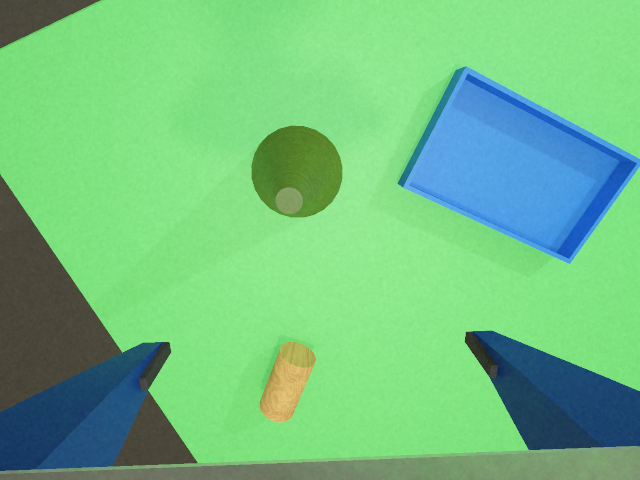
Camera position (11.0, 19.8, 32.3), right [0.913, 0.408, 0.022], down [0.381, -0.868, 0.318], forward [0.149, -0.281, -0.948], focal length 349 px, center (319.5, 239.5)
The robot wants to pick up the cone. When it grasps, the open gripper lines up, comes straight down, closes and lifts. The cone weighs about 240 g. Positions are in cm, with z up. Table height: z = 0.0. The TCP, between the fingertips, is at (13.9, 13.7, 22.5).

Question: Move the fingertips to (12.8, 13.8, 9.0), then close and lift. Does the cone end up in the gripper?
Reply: No.

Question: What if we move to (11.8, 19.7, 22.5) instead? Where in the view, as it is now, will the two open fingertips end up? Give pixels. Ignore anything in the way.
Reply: (158, 144) and (514, 134)

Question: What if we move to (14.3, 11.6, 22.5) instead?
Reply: (163, 398) and (441, 387)

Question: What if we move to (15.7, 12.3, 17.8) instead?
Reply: (237, 321) and (438, 314)

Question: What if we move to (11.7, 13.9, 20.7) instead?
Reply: (132, 292) and (395, 283)

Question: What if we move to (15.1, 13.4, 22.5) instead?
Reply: (202, 364) and (489, 354)

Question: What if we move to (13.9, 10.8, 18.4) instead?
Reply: (187, 341) and (394, 334)

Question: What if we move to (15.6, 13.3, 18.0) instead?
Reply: (243, 305) and (451, 298)

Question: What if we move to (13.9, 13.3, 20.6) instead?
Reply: (187, 323) and (437, 315)
